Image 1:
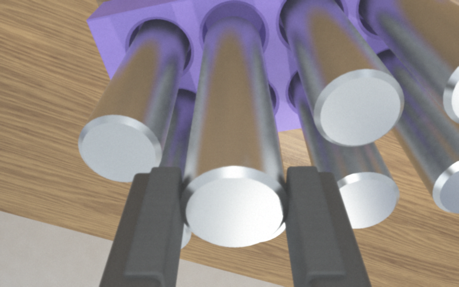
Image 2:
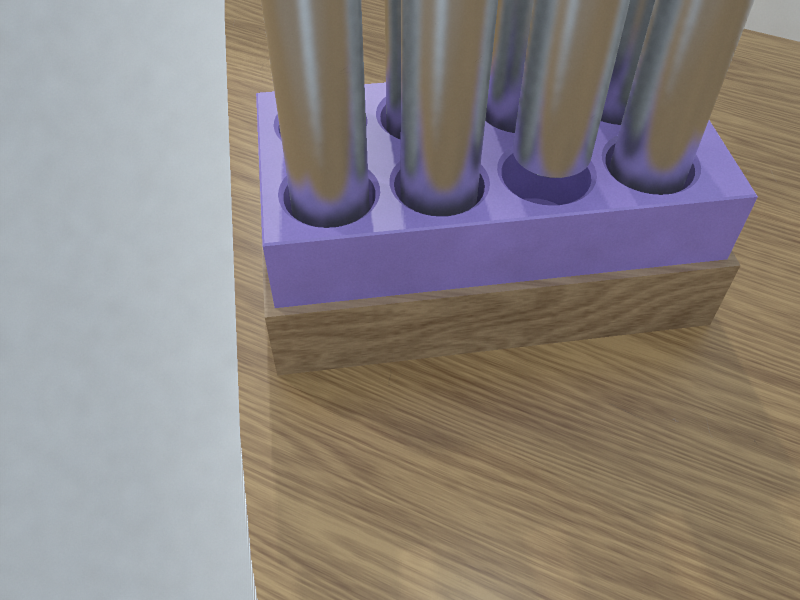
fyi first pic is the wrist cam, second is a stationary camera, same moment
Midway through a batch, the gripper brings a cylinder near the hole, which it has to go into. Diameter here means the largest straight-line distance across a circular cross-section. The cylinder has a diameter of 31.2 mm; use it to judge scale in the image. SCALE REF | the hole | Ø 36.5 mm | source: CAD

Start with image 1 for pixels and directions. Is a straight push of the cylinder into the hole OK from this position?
Yes. It's lined up and straight, so slide it straight in.
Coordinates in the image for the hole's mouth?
[234, 36]
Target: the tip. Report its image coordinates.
[232, 43]
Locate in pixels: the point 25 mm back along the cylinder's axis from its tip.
[232, 61]
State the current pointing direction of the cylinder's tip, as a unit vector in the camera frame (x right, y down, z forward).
[0.00, -0.57, 0.82]
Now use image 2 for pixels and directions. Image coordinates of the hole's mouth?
[546, 171]
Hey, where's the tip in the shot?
[551, 155]
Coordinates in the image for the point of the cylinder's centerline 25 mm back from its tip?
[561, 103]
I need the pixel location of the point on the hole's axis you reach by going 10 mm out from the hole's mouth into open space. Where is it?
[550, 151]
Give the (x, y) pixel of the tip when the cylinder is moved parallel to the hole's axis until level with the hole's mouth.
[548, 169]
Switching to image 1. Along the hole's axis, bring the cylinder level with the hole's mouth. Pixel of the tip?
[232, 38]
